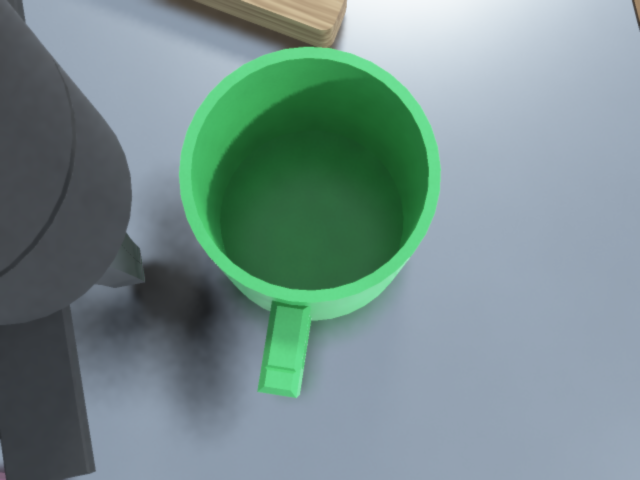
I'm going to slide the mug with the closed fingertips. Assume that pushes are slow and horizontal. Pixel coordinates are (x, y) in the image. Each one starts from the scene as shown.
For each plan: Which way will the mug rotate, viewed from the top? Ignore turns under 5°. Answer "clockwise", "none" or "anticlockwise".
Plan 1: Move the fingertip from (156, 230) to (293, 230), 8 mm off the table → none
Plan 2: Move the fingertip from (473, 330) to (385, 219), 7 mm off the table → anticlockwise
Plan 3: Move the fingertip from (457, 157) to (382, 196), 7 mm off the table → none
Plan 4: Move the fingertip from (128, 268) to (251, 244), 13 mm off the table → none
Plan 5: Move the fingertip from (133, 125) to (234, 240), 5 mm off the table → anticlockwise
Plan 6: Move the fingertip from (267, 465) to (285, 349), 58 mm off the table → none
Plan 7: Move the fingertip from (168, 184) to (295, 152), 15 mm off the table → clockwise
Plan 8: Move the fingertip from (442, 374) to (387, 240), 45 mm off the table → anticlockwise
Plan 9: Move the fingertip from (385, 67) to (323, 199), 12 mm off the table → none
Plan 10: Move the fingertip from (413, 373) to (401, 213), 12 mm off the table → anticlockwise
